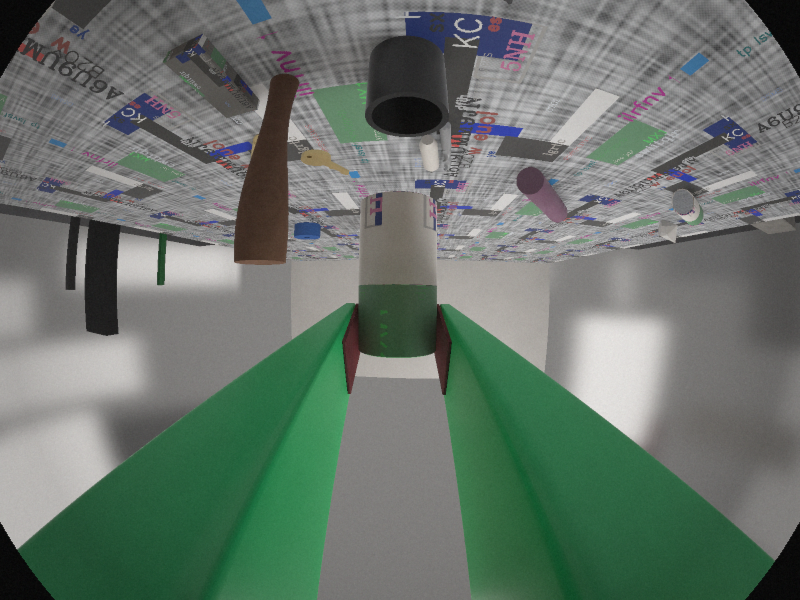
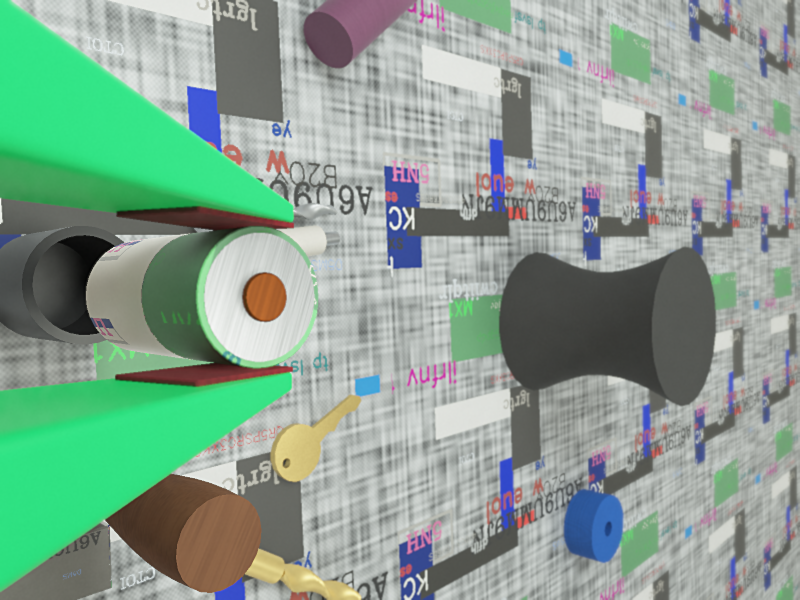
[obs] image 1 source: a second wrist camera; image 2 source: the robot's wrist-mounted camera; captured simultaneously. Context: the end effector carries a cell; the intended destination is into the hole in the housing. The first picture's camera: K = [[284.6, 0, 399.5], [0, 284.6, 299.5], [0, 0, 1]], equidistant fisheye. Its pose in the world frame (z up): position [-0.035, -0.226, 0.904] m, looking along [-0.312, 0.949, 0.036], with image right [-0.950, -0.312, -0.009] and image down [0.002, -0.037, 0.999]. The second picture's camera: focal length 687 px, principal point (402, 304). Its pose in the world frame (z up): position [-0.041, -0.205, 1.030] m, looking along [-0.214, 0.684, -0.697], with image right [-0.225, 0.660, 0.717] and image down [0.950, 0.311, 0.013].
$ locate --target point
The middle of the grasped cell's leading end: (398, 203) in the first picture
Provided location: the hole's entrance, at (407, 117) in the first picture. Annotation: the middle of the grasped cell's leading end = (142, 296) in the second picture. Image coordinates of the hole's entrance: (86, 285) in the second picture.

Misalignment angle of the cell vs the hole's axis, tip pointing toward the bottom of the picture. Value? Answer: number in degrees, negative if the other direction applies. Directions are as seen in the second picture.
0.0

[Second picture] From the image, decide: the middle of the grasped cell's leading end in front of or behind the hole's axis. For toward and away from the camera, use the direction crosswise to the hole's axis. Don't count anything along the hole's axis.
In front

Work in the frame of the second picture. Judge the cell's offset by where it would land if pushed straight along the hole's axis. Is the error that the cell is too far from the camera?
No

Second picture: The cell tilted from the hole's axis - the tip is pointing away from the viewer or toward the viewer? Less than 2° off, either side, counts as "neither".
neither
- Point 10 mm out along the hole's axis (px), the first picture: (406, 138)
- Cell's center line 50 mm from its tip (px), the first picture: (397, 350)
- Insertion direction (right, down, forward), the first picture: [0.01, -1.00, -0.04]
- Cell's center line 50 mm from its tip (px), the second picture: (263, 297)
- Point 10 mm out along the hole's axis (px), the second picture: (101, 285)
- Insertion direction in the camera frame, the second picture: [-0.72, -0.01, 0.70]
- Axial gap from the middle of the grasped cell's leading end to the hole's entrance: 37 mm
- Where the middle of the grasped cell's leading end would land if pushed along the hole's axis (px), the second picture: (80, 295)
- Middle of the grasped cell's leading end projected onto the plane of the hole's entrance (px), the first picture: (399, 114)
